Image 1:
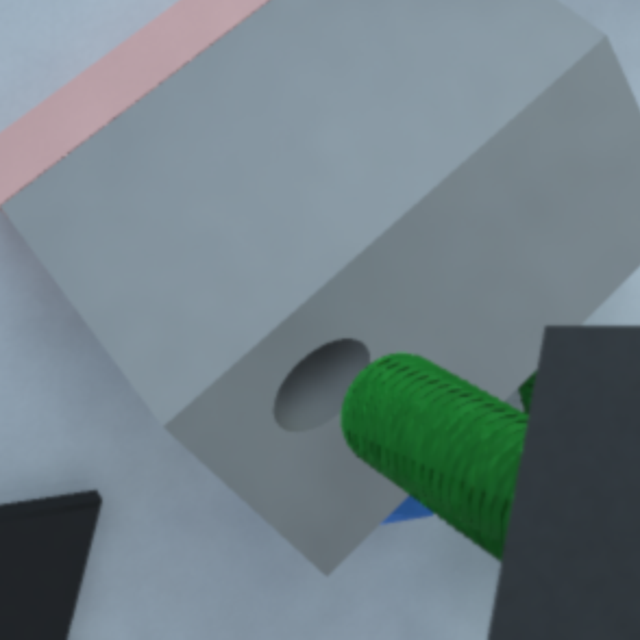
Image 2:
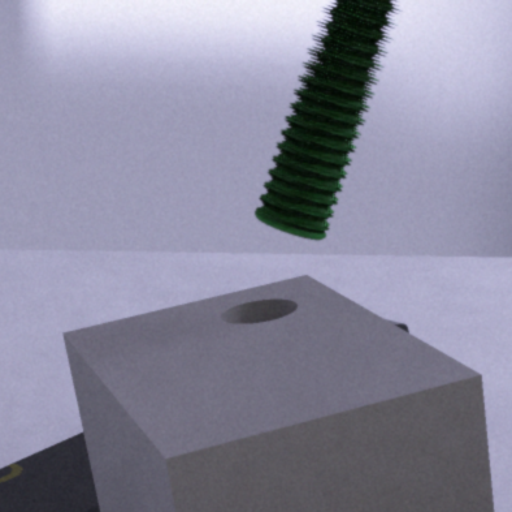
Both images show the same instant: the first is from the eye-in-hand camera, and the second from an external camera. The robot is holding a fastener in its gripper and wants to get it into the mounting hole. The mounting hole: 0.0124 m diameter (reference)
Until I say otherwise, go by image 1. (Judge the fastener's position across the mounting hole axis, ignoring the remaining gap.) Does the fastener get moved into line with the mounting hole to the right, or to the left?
left

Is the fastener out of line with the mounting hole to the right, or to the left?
right

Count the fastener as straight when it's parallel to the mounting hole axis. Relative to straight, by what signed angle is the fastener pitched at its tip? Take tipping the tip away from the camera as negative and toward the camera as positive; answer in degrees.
-26°

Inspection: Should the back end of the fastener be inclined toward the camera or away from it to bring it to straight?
The back end should be inclined 26° away from the camera.

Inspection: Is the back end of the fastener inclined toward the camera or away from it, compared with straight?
The back end is inclined 26° toward the camera.

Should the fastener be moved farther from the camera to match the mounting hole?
Yes

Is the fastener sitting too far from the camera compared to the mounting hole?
No
